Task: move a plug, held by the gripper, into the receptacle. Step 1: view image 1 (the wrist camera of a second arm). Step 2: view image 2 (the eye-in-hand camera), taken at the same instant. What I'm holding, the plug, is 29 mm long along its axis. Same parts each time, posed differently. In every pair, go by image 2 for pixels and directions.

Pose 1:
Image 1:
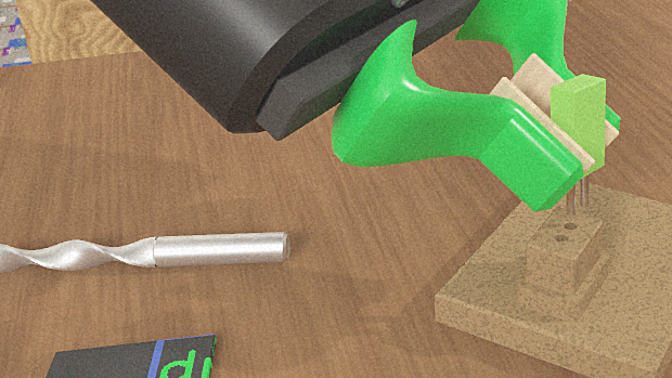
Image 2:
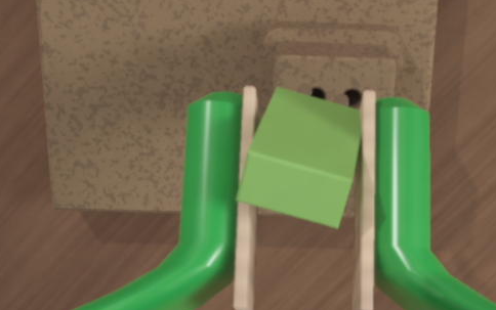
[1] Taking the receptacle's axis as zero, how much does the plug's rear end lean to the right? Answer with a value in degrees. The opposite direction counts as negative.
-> -7
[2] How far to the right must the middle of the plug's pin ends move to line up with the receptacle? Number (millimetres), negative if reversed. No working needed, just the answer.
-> +1.5
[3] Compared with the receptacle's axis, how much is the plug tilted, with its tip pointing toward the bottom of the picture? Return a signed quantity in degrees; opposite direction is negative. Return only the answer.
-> -5

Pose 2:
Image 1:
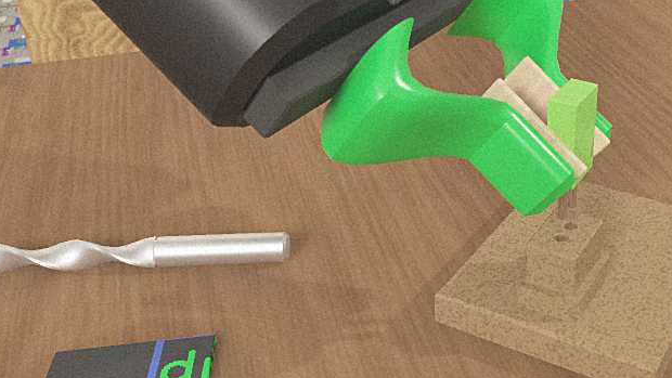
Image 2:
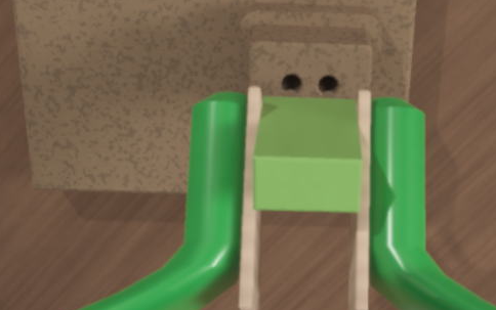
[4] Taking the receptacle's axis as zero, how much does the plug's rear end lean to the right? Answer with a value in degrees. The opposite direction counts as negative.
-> 0
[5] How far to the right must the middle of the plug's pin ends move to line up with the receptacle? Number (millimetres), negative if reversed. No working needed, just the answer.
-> 0.0
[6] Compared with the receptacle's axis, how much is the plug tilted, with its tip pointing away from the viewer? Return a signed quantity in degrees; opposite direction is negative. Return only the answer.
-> 0

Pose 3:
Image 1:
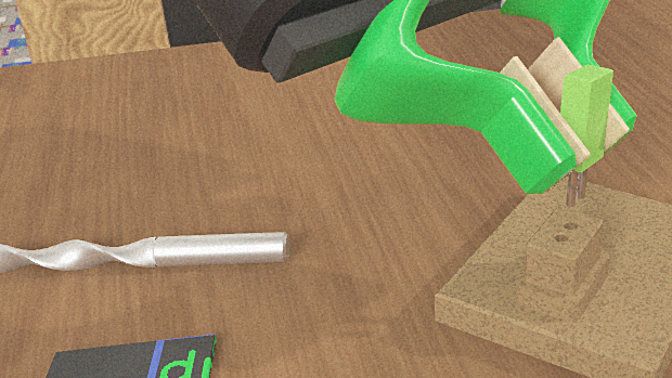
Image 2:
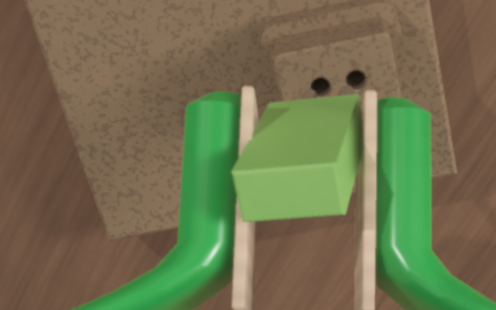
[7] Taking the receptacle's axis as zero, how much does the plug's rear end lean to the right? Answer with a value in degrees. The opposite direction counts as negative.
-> -9
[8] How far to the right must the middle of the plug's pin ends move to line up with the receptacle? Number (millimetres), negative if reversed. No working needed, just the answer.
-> +1.4
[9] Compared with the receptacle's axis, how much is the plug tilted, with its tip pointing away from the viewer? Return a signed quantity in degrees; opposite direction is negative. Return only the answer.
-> -3
